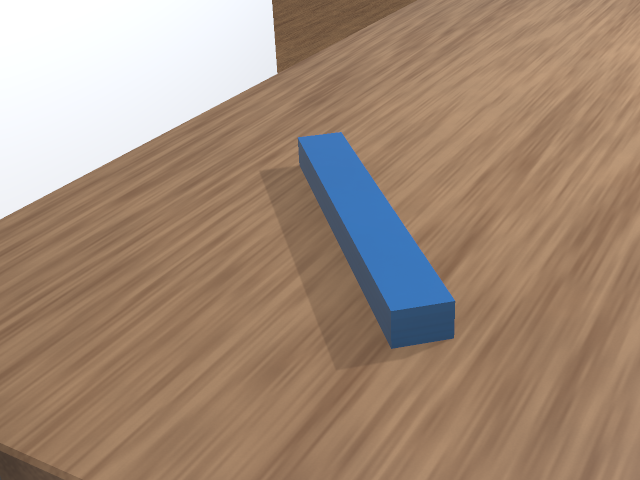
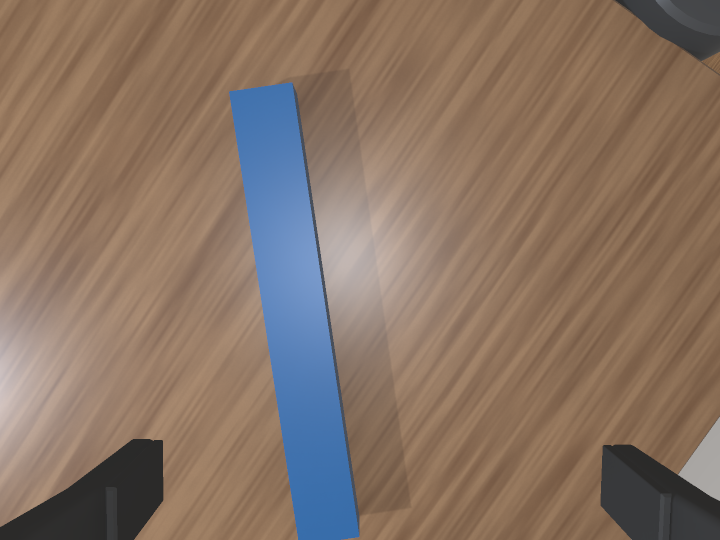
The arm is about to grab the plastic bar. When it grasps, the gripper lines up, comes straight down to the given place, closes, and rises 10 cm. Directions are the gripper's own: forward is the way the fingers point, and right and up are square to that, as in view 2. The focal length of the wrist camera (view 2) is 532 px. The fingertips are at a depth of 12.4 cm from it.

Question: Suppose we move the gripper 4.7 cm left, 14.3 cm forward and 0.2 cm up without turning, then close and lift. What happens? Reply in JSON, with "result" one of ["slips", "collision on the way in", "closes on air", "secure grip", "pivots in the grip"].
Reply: {"result": "secure grip"}

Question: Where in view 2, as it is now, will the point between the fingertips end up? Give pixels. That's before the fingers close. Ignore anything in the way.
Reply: (276, 342)

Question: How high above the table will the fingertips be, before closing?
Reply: 1.6 cm

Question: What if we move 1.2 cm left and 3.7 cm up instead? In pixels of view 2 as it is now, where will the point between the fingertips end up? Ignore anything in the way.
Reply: (331, 314)

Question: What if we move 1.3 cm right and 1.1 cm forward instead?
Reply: (430, 454)

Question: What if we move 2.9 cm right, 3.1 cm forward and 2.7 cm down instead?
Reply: (475, 517)

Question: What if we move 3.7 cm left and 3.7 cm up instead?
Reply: (222, 310)

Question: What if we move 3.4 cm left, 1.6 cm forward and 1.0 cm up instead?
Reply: (252, 405)
